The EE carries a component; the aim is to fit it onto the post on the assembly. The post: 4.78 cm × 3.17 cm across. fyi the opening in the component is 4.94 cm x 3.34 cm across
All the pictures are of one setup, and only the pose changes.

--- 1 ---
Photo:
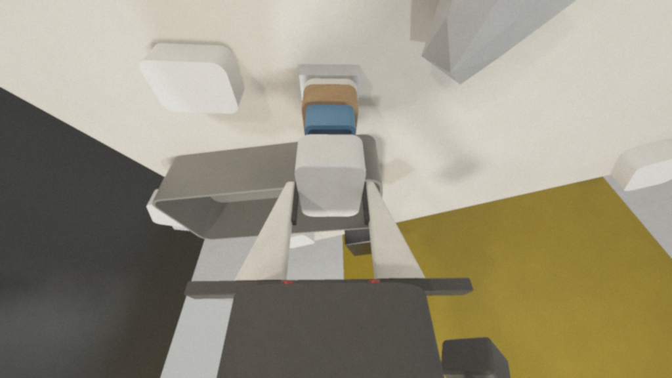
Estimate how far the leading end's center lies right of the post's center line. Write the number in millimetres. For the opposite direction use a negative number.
0.0
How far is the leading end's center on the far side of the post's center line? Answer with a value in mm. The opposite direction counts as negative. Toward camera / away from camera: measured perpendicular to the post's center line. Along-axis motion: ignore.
0.0
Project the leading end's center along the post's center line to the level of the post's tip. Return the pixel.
[330, 153]

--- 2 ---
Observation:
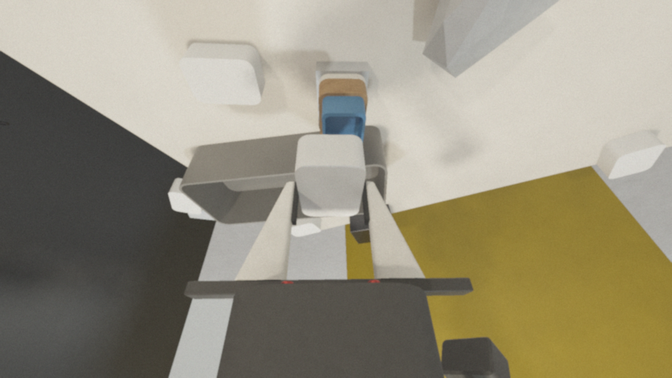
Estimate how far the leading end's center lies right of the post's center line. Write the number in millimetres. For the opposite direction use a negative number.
-9.5
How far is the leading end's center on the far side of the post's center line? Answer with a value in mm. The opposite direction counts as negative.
-11.2
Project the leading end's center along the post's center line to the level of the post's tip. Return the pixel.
[330, 127]

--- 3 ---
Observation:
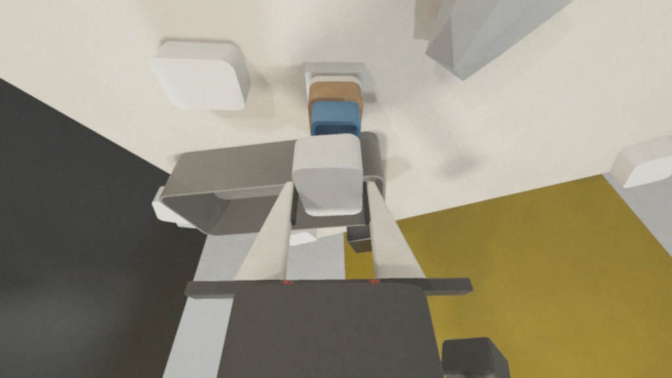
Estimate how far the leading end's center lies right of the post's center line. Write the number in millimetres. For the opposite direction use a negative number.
-3.5
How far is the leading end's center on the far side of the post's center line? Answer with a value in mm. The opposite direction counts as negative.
-1.6
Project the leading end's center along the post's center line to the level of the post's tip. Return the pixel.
[330, 147]

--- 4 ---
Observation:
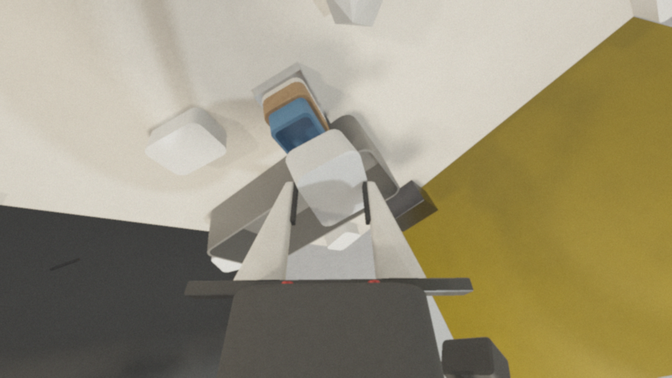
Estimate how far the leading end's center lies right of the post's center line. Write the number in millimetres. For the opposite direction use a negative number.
8.2
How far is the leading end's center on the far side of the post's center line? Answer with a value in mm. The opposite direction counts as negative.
-2.4
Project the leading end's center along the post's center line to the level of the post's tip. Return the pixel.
[314, 139]

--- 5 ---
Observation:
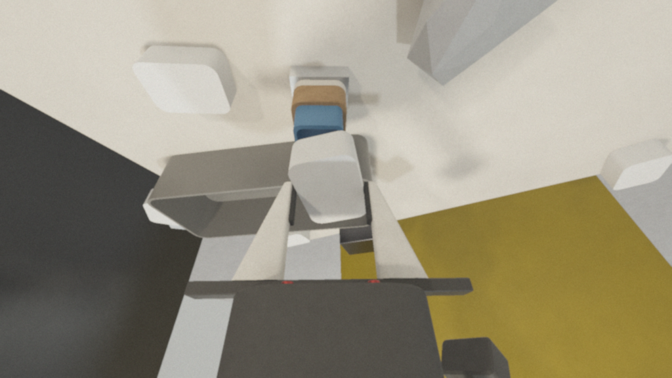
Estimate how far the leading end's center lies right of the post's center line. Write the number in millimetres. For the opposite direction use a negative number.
7.7
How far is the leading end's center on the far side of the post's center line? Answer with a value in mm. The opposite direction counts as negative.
-0.7
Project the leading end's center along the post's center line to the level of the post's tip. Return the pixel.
[330, 152]

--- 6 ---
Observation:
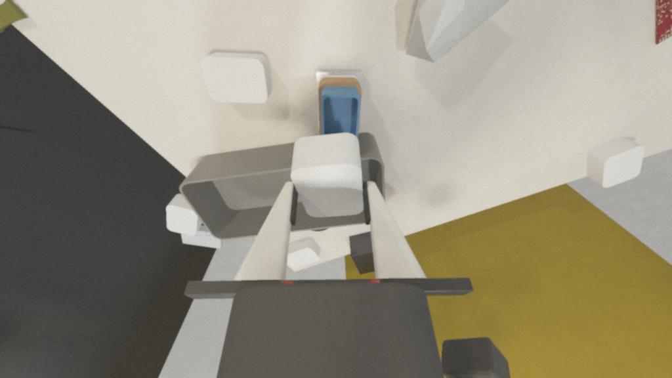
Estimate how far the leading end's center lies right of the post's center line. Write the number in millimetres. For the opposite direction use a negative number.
-8.6
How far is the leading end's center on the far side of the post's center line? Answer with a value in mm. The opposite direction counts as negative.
2.6
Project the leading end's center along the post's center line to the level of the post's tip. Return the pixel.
[330, 126]

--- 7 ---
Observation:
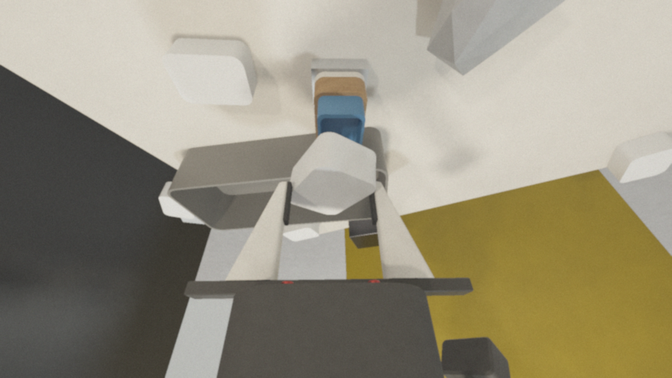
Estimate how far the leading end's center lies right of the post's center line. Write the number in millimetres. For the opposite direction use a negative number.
-6.5
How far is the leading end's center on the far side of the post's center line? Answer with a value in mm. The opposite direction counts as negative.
-4.4
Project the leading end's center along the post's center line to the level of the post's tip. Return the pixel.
[331, 137]

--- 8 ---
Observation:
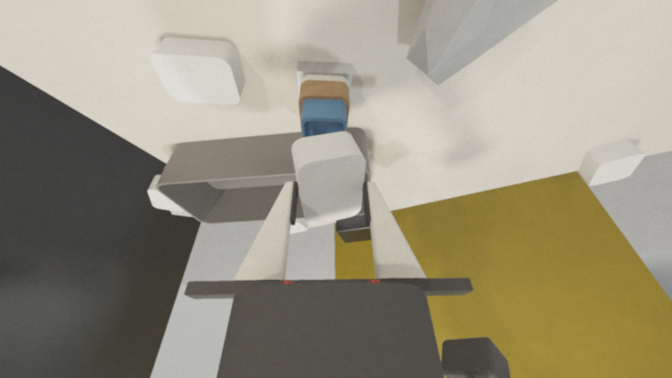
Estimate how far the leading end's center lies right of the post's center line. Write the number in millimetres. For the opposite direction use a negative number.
0.7
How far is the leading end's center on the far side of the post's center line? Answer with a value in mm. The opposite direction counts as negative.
-7.8
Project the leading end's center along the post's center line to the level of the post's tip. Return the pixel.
[324, 135]
